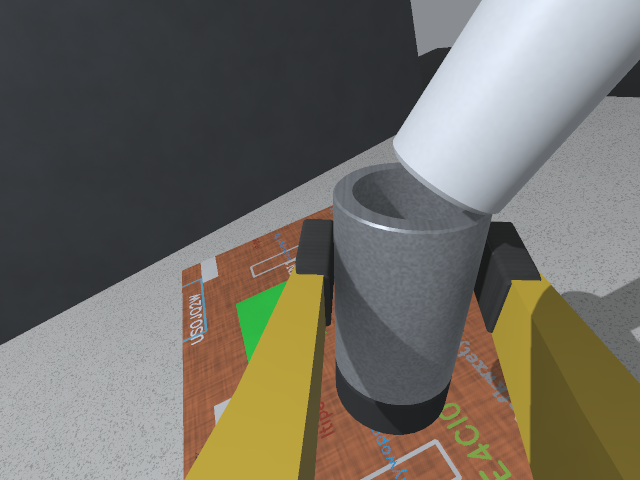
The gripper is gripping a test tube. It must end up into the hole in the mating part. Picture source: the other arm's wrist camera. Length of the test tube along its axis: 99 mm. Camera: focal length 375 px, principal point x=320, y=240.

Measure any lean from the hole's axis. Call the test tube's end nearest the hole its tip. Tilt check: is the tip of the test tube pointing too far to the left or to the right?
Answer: left
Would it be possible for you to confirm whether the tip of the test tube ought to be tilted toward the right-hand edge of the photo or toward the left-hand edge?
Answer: It ought to be tilted toward the right-hand edge.
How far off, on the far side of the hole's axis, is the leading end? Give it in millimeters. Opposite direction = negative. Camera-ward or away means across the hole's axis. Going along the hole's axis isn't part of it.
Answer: -8
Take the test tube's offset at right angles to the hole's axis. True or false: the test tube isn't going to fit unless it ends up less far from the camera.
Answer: False
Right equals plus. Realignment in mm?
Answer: -5 mm
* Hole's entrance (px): x=410, y=190
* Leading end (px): x=442, y=178
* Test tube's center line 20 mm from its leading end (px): x=538, y=52
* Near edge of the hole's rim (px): x=405, y=219
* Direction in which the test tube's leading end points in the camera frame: [-0.45, 0.72, 0.53]
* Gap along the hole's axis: 7 mm
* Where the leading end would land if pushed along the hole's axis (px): x=436, y=214
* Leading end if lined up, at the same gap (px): x=414, y=157
